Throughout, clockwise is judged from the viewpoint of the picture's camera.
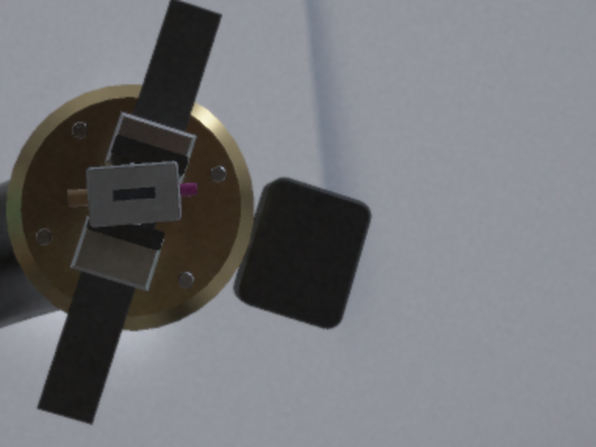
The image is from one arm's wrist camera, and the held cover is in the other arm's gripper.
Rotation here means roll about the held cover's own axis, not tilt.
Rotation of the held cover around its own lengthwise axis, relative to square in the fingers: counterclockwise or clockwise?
Counterclockwise
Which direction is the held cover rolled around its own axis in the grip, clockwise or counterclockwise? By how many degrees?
22° counterclockwise
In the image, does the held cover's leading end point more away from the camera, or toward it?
Toward
